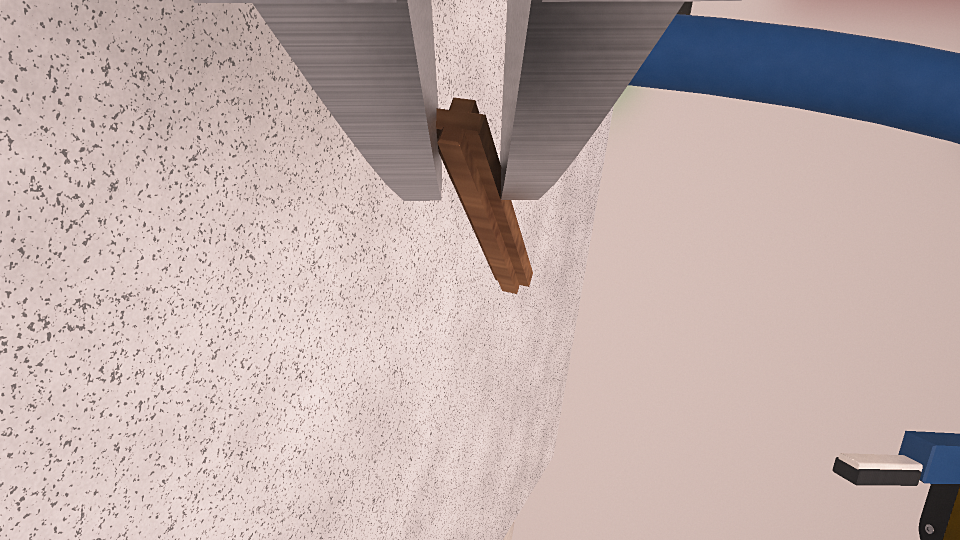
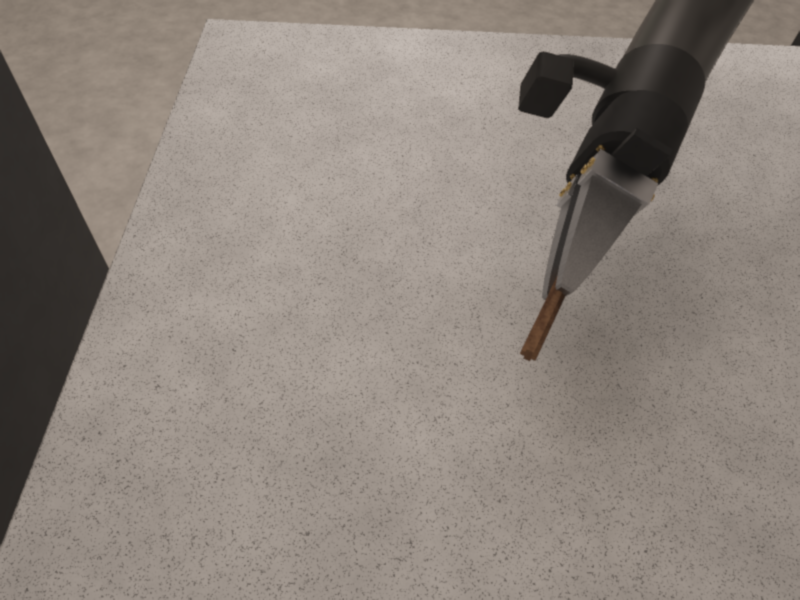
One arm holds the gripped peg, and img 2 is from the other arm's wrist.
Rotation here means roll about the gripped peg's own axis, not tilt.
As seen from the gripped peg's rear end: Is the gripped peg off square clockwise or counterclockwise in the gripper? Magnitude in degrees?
clockwise, 17 deg

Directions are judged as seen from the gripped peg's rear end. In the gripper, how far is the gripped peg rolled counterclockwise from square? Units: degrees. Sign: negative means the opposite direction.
-17

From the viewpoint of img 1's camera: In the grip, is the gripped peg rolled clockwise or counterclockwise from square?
clockwise

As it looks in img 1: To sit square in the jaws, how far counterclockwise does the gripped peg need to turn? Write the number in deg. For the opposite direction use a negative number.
+17
